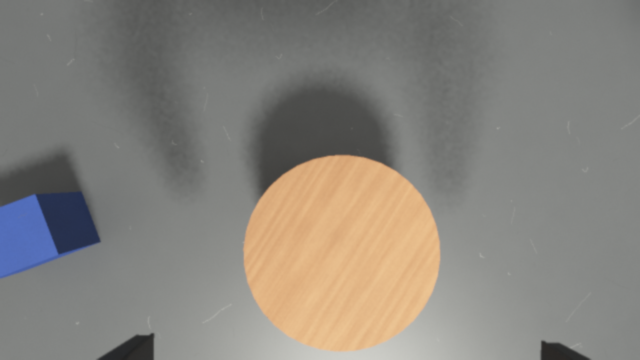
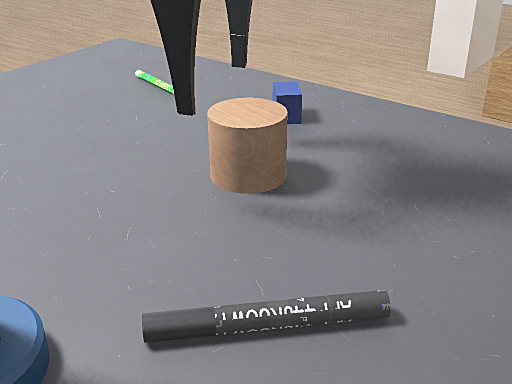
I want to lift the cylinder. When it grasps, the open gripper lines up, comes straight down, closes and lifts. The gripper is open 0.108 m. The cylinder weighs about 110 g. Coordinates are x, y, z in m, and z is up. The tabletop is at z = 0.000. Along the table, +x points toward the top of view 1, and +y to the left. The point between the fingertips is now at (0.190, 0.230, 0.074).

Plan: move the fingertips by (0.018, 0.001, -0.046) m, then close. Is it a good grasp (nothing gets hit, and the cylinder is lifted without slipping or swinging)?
Yes.

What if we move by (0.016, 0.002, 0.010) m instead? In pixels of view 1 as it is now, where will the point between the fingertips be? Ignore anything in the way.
(343, 313)

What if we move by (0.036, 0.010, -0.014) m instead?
(312, 222)

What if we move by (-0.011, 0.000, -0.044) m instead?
(338, 334)

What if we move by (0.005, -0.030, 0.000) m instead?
(455, 339)
